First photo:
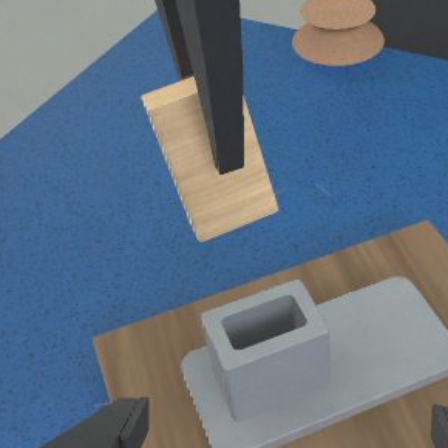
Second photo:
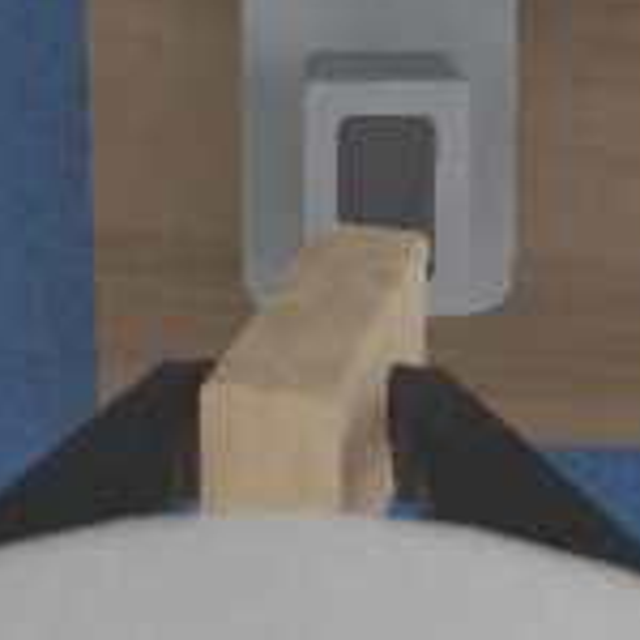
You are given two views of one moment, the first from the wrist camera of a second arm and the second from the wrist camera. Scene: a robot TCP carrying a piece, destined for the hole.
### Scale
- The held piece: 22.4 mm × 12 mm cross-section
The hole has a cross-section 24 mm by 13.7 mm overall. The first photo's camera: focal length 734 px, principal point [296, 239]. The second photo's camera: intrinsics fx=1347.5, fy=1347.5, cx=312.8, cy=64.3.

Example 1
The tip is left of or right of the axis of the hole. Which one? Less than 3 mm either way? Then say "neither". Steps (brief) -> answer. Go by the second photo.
Tip at [370, 323], hole at [386, 199]
Gap along the axis ≈ 41.8 mm
Pushed straight in, it lands at [358, 224]
Its miss has a component of 27.6 px left
Scale that way ≈ 7.2 px/mm
Offset = 27.6 / 7.2 = 3.8 mm
Answer: left
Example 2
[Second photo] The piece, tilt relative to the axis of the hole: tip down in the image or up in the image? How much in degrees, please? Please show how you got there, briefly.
Tip at [370, 323]
30 mm back along its center line: [294, 466]
If it were straight, that would be at [383, 438]
The difference has a component of 34.7 px down in the image
At about 10.93 px/mm, that's 34.7 / 10.93 = 3.2 mm
Its rear end leans asin(3.2 / 30) = 6° that way, so its tip points up in the image
Answer: up, 6°
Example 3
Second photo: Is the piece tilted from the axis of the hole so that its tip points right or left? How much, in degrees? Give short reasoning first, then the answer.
Tip at [370, 323]
30 mm back along its center line: [294, 466]
If it were straight, that would be at [383, 438]
The difference has a component of 89.2 px left
At about 11.5 px/mm, that's 89.2 / 11.5 = 7.8 mm
Its rear end leans asin(7.8 / 30) = 15° that way, so its tip points right
Answer: right, 15°
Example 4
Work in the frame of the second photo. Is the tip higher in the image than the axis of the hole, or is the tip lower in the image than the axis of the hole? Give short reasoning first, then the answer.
Tip at [370, 323], hole at [386, 199]
Gap along the axis ≈ 41.8 mm
Pushed straight in, it lands at [358, 224]
Its miss has a component of 24.9 px down in the image
Scale that way ≈ 7.02 px/mm
Offset = 24.9 / 7.02 = 3.5 mm
Answer: lower
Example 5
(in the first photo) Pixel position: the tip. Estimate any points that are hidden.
[234, 216]
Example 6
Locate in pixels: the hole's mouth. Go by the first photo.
[264, 321]
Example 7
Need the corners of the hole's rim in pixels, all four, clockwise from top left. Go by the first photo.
[219, 319], [291, 293], [309, 324], [234, 352]
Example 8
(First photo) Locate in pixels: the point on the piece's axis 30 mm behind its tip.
[198, 114]
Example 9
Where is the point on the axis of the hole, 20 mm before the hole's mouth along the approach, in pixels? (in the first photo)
[258, 277]
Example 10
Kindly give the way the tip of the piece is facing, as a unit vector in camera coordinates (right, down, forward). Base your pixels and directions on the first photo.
[0.24, 0.81, 0.54]
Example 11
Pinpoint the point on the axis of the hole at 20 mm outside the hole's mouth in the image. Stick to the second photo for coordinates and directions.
[394, 238]
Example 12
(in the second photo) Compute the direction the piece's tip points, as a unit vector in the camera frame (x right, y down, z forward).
[0.26, -0.24, 0.94]
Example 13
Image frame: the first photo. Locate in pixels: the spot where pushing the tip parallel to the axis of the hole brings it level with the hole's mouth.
[248, 316]
